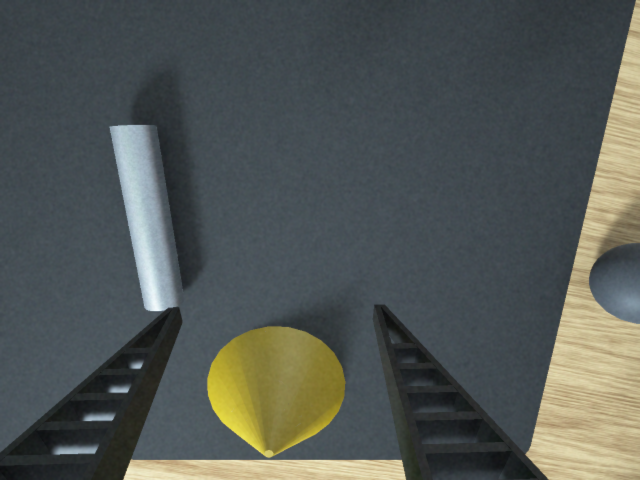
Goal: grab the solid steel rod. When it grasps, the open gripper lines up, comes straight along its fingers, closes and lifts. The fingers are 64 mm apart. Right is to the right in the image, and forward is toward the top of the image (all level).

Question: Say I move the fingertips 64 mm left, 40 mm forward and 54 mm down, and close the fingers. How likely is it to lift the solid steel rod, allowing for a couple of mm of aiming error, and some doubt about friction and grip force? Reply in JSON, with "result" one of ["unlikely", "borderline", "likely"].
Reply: {"result": "likely"}

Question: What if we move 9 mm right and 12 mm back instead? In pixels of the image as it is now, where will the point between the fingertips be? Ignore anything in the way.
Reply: (306, 343)
